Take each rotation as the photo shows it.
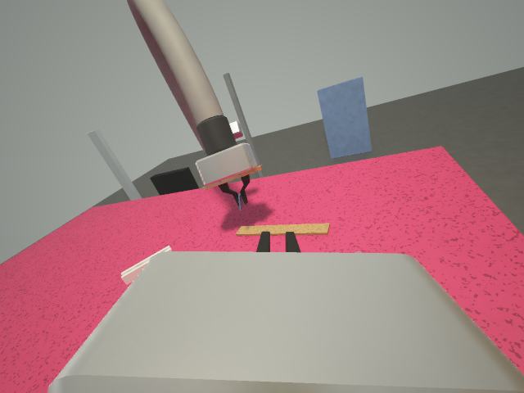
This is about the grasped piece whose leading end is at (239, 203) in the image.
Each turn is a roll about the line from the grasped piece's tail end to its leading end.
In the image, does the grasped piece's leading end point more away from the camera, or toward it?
Toward

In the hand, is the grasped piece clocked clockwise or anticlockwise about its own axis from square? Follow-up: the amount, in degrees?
Clockwise, 16°
